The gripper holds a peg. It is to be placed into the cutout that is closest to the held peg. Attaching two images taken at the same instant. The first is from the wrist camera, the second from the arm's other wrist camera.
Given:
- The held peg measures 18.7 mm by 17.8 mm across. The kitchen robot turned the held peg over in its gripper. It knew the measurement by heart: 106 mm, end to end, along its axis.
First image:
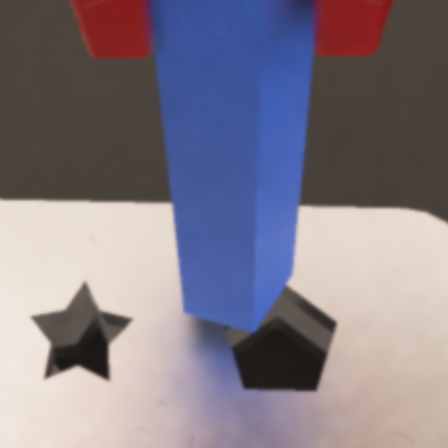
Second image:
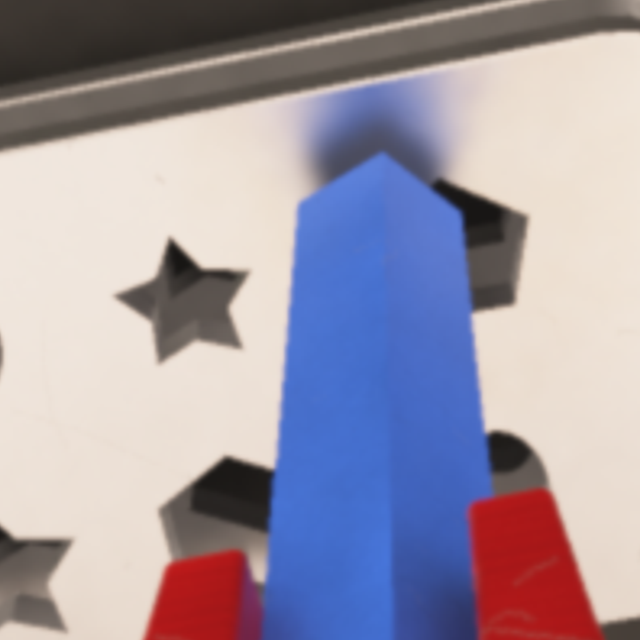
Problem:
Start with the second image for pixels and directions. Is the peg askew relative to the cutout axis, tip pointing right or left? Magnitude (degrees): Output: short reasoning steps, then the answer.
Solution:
Tip at (377, 230)
50 mm back along its center line: (379, 432)
If it were straight, that would be at (382, 440)
The difference has a component of 2.6 px left
At about 10.77 px/mm, that's 2.6 / 10.77 = 0.2 mm
Its rear end leans asin(0.2 / 50) = 0° that way
Final answer: 0 degrees
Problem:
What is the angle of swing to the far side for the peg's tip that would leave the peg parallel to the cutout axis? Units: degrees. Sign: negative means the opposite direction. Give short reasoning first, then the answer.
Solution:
Tip at (377, 230)
50 mm back along its center line: (379, 432)
If it were straight, that would be at (382, 440)
The difference has a component of 8.6 px to the near side
At about 9.53 px/mm, that's 8.6 / 9.53 = 0.9 mm
Its rear end leans asin(0.9 / 50) = 1° that way, so its tip points to the far side
Final answer: -1
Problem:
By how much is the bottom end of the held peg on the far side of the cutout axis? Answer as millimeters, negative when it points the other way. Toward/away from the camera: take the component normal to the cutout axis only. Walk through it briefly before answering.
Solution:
The second image: tip at (377, 230), cutout at (455, 253)
The first image: tip at (232, 277), cutout at (280, 339)
Let g be the gap along the axis, d the offset away from the second image's camera, and s the offset to the right in the second image
s ≈ -8.9 mm
In the second image it looks -3.6 mm out along the axis: 0.4 g + 0.91 d + 0.04 s = -3.6
In the first image it looks 8.7 mm out along the axis: 0.28 g - 0.96 d - 0.03 s = 8.7
Solving: g = 7.1 mm, d = -6.7 mm
Final answer: -6.7
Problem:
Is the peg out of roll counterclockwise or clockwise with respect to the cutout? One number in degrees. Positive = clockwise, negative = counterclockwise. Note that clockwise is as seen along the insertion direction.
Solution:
15
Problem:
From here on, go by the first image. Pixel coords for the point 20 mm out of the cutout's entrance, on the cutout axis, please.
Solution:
(283, 300)
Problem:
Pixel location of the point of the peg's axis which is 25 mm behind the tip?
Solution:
(231, 217)
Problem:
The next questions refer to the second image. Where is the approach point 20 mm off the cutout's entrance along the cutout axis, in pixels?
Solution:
(463, 326)
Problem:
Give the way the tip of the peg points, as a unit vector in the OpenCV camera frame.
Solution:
[0.04, -0.35, 0.94]
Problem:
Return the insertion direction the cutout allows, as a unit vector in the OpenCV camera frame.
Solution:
[0.04, -0.37, 0.93]
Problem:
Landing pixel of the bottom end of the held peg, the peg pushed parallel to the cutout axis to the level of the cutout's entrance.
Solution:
(376, 207)
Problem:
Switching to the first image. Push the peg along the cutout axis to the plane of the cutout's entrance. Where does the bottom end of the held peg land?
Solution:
(232, 291)
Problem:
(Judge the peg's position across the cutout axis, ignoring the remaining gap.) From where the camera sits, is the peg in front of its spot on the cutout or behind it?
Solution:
behind
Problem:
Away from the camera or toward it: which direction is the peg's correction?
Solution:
Toward the camera.
